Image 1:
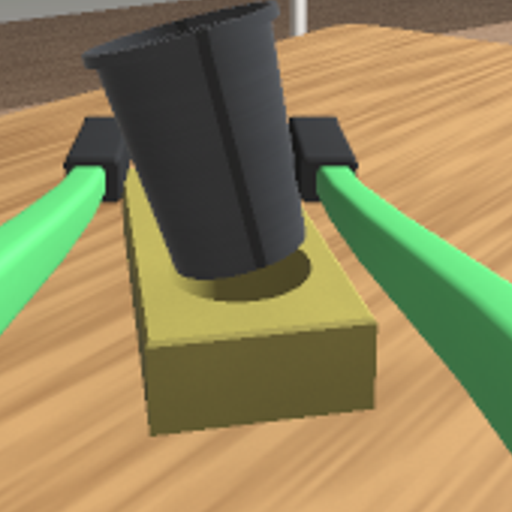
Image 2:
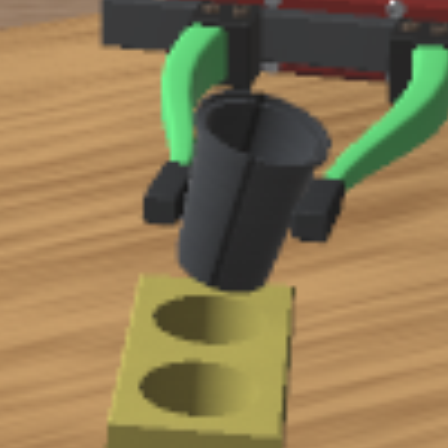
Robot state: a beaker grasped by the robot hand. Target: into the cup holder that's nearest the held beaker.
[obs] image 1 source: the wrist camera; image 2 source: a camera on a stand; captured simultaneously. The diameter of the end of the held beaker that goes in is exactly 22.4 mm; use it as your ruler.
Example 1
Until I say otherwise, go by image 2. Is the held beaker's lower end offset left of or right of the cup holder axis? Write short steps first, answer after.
Leading end at (222, 264), cup holder at (210, 319)
Gap along the axis ≈ 8.8 mm
Pushed straight in, it lands at (220, 299)
Its miss has a component of 9.2 px right
Scale that way ≈ 4.31 px/mm
Offset = 9.2 / 4.31 = 2.1 mm
So: right

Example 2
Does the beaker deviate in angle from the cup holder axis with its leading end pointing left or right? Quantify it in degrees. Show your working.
Leading end at (222, 264)
30 mm back along its center line: (255, 156)
If it were straight, that would be at (228, 143)
The difference has a component of 27.4 px right
At about 4.35 px/mm, that's 27.4 / 4.35 = 6.3 mm
Its upper end leans asin(6.3 / 30) = 12° that way, so its leading end points left
So: left, 12 deg

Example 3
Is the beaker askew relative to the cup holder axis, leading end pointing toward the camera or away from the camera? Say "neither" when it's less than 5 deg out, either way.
away

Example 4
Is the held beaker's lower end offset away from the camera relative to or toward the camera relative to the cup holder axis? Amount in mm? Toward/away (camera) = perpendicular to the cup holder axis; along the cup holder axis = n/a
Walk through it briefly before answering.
Image 2: leading end at (222, 264), cup holder at (210, 319)
Image 1: leading end at (239, 248), cup holder at (238, 265)
Let g be the gap along the axis, d the offset away from image 2's camera, and s the offset to the right in image 2
s ≈ 2.1 mm
In image 2 it looks 12.6 mm out along the axis: 0.91 g + 0.42 d = 12.6
In image 1 it looks 2.7 mm out along the axis: 0.89 g - 0.45 d - 0.1 s = 2.7
Solving: g = 8.8 mm, d = 10.9 mm
So: away, 10.9 mm
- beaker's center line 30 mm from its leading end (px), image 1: (192, 75)
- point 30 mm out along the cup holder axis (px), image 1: (235, 106)
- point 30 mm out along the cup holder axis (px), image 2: (216, 197)
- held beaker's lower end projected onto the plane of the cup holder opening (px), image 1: (240, 296)
